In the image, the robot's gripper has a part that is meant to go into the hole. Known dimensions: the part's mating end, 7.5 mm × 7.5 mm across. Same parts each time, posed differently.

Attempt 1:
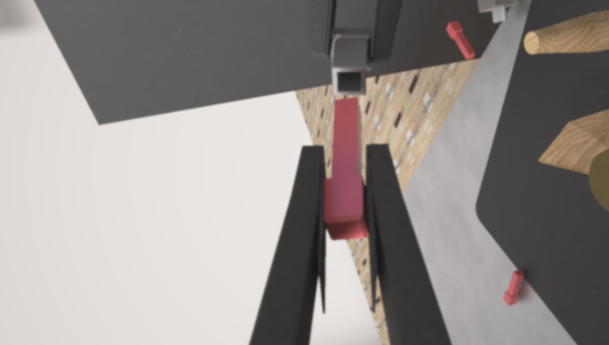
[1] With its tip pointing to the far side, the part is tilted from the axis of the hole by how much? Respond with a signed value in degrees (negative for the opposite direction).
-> -4
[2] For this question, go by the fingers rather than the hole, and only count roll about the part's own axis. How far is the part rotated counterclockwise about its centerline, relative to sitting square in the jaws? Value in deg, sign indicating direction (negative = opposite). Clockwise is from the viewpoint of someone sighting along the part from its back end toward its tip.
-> 10
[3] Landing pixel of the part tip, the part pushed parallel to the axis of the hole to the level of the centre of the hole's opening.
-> [349, 91]

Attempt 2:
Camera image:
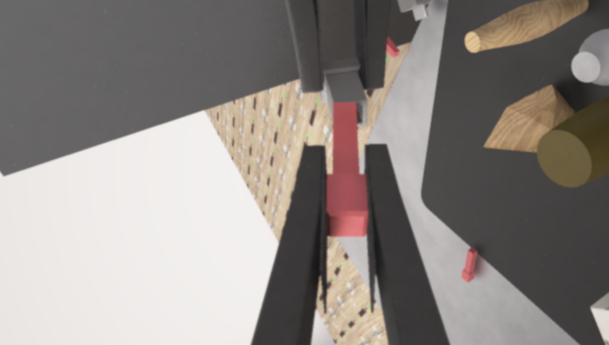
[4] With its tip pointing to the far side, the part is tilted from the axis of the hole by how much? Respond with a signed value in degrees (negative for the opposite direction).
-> 3
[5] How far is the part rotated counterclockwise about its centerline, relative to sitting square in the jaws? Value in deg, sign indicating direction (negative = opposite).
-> -2
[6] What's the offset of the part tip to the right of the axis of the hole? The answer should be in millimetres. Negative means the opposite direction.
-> -2
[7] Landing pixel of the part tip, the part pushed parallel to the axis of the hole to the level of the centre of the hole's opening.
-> [343, 107]

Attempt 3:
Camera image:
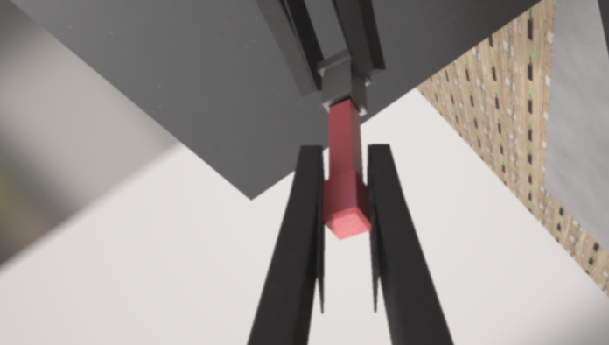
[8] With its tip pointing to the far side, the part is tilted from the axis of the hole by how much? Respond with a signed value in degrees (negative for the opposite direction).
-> 0
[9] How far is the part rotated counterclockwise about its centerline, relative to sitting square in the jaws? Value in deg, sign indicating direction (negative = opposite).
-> 26
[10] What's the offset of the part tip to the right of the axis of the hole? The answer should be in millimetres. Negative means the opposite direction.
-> 0
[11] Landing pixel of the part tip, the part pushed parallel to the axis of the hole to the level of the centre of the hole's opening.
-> [344, 108]

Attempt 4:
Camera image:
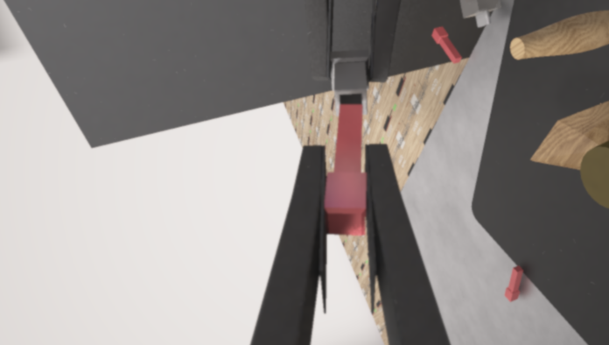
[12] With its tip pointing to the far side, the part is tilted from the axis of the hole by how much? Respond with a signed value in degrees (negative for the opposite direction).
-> 2
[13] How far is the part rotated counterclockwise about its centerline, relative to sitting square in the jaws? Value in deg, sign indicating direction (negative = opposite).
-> 0
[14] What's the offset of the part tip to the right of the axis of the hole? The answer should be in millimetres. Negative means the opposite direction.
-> 0
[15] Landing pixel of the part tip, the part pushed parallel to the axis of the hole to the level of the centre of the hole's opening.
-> [350, 95]

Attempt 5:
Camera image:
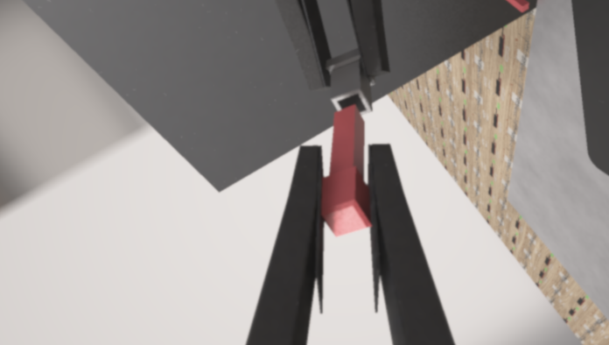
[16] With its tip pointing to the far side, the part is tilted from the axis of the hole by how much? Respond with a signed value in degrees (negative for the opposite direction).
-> 5
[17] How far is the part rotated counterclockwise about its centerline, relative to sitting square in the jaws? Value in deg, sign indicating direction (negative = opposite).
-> 25
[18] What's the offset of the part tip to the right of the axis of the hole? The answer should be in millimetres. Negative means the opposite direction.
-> -1
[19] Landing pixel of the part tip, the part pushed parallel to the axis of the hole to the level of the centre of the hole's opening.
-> [349, 98]

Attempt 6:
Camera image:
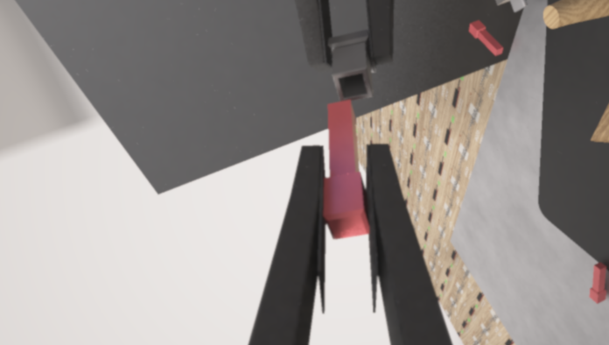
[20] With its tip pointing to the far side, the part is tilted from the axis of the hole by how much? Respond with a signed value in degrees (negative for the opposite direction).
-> -4
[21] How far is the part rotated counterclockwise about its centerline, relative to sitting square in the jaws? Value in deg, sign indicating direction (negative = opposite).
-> 12
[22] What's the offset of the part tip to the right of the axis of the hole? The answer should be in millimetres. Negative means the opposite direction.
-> -4
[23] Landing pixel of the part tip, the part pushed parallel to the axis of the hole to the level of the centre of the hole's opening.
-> [341, 104]

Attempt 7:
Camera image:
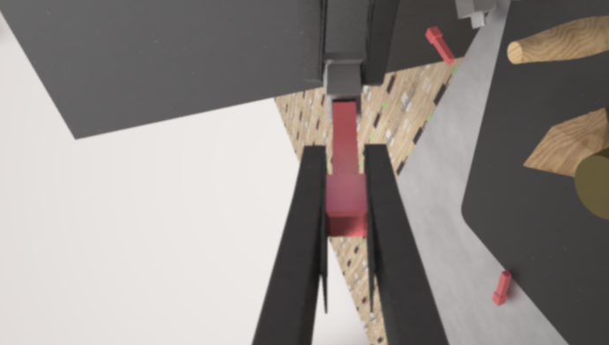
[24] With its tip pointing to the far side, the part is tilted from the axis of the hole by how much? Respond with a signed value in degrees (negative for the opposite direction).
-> 0
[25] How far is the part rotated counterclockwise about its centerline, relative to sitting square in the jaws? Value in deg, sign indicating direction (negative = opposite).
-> 0
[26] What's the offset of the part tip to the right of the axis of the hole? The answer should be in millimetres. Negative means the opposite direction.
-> 0
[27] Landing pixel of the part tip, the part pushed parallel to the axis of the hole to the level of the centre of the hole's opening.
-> [344, 108]
